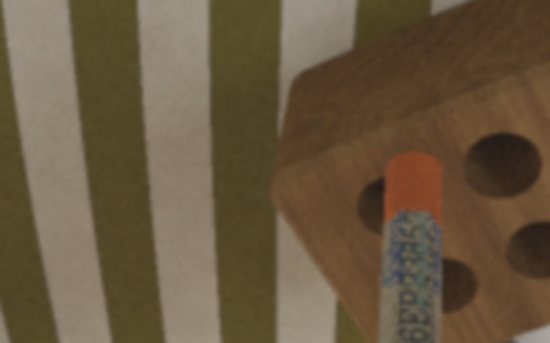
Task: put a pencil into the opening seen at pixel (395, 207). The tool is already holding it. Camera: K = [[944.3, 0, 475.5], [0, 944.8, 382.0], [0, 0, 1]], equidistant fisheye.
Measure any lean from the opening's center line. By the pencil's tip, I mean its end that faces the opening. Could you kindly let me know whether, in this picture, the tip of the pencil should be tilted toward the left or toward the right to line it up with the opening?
The tip should be tilted toward the left.
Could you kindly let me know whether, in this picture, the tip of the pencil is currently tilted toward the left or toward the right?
The tip is tilted toward the right.
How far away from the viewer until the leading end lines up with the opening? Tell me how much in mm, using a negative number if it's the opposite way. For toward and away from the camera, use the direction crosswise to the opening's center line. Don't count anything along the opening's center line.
9
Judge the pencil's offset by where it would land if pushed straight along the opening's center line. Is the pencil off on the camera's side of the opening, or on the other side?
the camera's side
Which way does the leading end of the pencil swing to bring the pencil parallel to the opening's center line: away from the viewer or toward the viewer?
away
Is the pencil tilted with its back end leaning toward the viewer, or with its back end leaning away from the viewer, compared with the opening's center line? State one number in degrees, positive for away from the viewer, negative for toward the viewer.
15
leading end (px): [414, 165]
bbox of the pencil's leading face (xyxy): [393, 151, 434, 179]
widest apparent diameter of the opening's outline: 78 px
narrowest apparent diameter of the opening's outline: 63 px
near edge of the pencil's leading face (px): [414, 151]
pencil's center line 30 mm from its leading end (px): [410, 330]
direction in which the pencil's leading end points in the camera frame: [-0.02, -0.87, 0.49]
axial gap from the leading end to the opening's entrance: 1 mm
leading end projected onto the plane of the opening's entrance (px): [414, 162]
